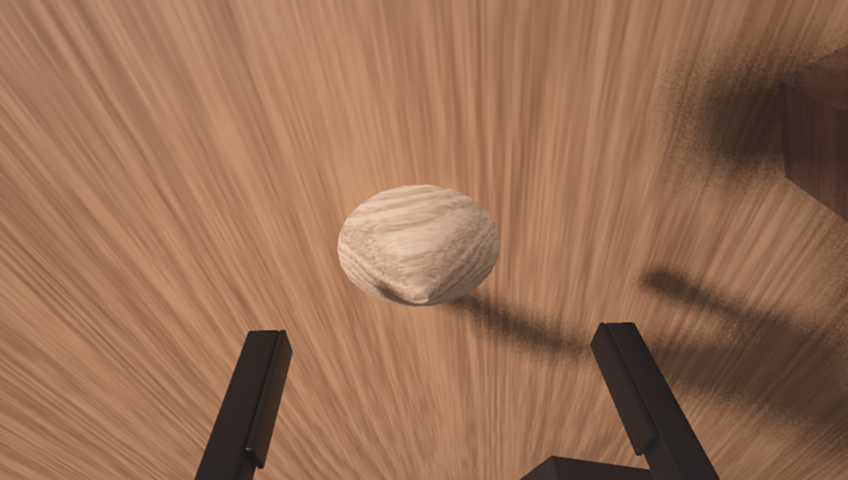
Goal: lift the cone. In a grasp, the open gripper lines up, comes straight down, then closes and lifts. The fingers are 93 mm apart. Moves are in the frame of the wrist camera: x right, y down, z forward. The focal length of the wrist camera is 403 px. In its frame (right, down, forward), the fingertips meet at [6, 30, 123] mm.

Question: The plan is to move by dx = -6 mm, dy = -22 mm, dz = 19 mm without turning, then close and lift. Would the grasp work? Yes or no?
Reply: No
